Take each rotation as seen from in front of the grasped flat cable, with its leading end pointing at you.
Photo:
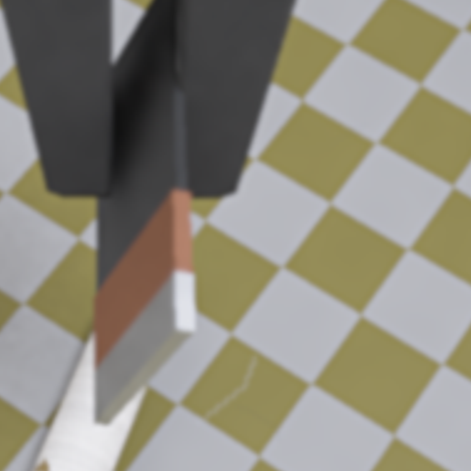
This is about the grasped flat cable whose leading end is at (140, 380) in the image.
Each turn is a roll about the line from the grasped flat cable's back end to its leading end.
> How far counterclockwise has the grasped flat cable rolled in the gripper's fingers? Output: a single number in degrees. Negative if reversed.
-18.5
